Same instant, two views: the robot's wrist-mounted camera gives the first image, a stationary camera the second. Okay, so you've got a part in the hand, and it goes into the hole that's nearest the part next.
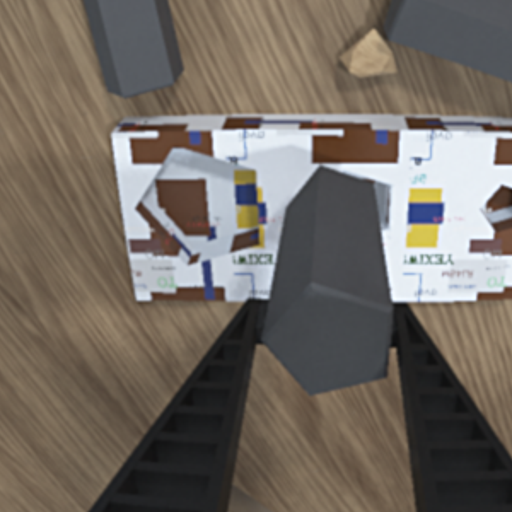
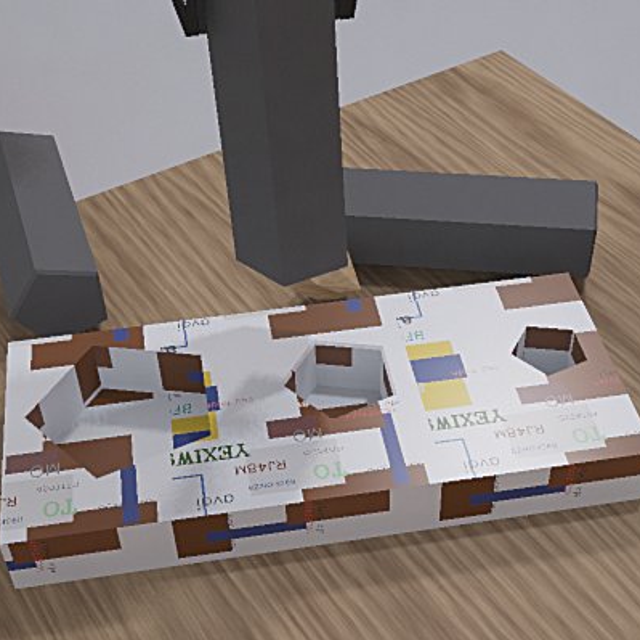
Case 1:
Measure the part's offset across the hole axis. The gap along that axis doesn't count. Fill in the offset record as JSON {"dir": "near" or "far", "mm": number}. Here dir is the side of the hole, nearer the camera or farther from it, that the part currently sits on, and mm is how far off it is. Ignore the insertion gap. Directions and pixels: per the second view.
{"dir": "far", "mm": 17.2}
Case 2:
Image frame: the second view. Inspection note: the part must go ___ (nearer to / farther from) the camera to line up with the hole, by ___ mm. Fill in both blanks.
Nearer to, 17.2 mm
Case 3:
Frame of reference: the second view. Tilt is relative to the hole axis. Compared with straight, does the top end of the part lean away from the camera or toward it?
away
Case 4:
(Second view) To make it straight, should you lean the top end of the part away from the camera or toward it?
toward
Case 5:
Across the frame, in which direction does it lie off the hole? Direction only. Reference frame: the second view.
left
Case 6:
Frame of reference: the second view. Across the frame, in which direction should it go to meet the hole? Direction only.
right
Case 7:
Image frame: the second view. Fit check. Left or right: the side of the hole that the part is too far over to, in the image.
Left
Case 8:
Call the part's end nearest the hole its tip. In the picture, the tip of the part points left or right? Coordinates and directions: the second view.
right
